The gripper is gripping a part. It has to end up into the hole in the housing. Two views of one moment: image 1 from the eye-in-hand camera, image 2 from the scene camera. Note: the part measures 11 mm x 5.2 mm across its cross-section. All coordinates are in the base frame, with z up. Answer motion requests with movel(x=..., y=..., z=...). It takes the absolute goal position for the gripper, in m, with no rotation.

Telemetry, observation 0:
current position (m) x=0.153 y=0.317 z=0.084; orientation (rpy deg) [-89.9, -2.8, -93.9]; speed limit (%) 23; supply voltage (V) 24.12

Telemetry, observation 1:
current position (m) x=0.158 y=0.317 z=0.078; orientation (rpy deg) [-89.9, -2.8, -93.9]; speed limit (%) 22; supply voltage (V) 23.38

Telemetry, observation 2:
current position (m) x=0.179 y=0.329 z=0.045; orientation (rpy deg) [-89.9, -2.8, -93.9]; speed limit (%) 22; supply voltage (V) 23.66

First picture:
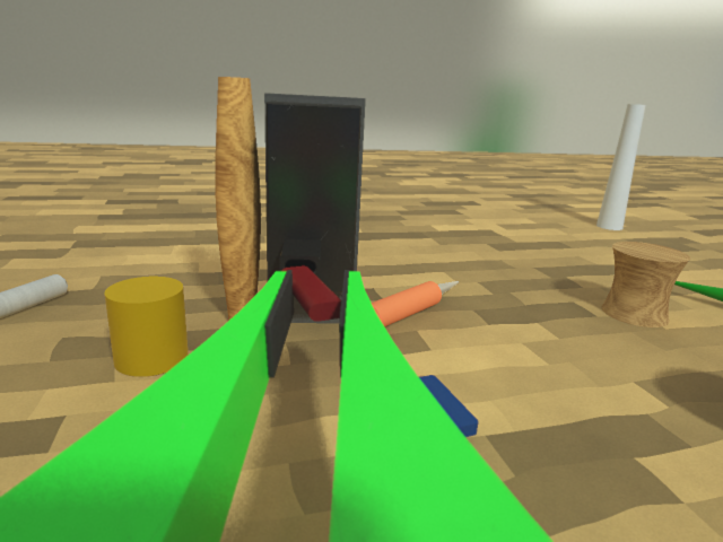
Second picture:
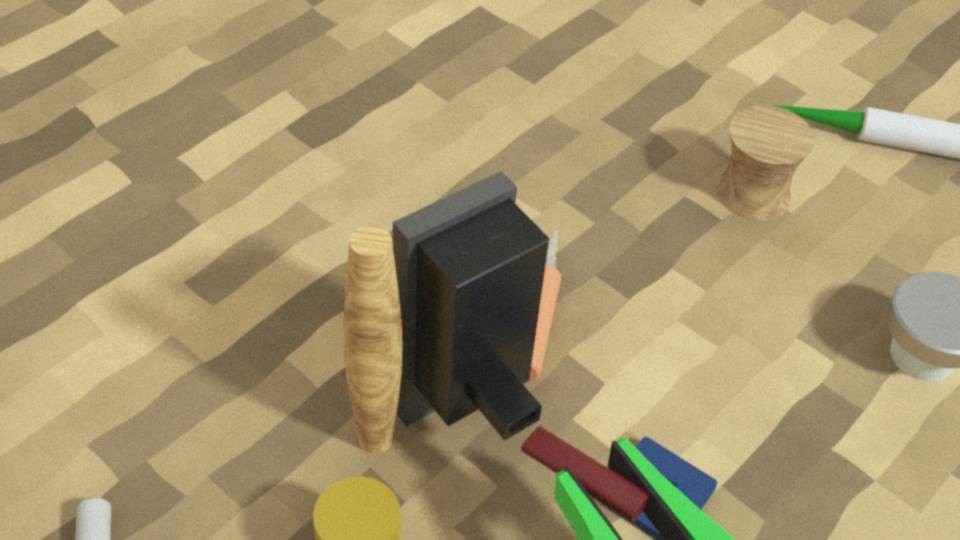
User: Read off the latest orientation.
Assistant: [-89.9, -2.8, -93.9]
